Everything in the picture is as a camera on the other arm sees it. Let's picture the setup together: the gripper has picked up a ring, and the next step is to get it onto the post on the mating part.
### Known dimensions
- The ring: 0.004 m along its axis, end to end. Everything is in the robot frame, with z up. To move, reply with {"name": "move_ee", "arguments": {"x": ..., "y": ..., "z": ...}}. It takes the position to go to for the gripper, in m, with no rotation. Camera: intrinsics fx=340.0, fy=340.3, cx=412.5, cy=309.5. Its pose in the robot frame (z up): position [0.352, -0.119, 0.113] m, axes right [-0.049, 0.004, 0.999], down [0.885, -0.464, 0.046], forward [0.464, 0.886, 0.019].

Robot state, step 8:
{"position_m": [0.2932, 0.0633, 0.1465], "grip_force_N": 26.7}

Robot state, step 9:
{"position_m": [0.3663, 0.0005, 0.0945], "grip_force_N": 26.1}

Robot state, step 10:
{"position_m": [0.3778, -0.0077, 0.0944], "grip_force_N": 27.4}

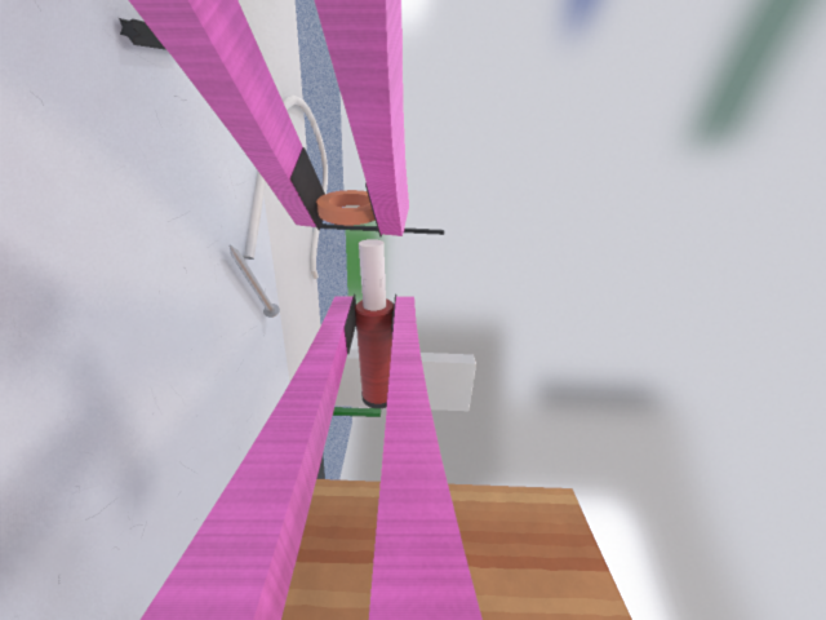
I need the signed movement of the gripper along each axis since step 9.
[0.0115, -0.0082, -0.0001]
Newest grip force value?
27.4 N
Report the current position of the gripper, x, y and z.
[0.3778, -0.0077, 0.0944]
